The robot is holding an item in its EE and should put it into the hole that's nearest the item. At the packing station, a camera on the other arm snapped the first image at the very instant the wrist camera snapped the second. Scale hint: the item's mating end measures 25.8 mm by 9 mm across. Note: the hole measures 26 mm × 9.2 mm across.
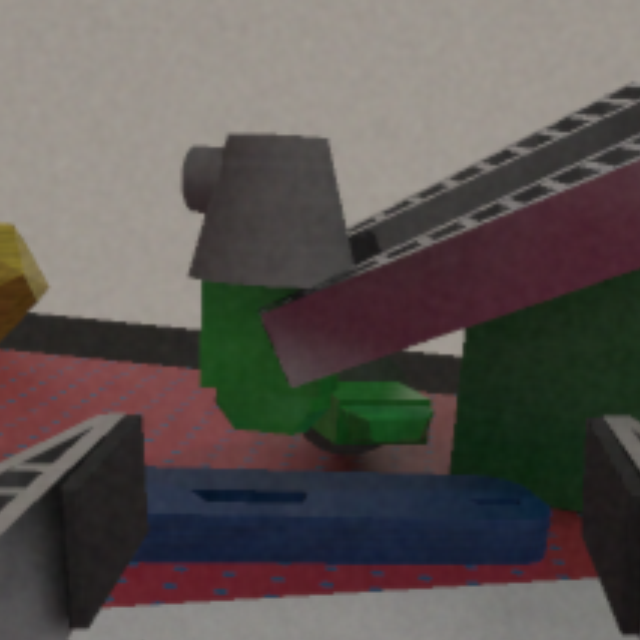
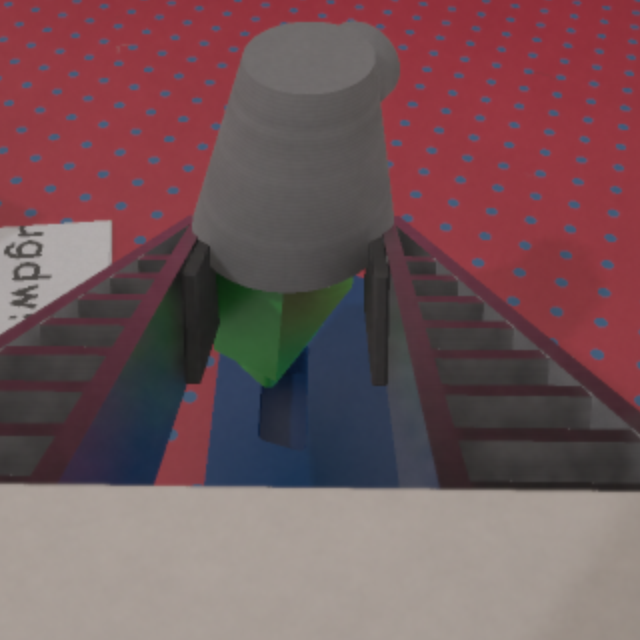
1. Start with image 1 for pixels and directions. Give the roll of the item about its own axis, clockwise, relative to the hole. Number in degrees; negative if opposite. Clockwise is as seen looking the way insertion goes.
29

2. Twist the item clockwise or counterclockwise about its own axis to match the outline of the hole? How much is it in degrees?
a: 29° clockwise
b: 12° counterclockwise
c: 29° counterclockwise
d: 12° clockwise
c

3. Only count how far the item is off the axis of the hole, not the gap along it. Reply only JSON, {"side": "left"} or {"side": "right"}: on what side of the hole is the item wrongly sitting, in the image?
{"side": "right"}

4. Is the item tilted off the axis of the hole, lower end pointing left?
No

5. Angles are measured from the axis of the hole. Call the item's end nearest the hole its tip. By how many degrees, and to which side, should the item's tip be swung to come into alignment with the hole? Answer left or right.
2 degrees, left

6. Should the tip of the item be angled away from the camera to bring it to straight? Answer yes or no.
yes
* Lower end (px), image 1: (267, 429)
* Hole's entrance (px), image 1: (252, 496)
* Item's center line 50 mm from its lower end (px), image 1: (276, 195)
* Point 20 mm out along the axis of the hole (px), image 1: (258, 407)
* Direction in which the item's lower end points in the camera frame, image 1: [-0.05, 0.98, 0.18]
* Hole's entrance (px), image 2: (284, 394)
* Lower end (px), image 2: (282, 351)
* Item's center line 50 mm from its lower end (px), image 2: (303, 126)
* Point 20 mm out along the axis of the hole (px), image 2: (285, 325)
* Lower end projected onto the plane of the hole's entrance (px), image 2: (281, 403)
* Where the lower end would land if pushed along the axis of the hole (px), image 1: (262, 497)

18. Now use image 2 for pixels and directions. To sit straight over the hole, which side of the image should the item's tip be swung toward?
Right

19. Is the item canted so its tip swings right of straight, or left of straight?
Left
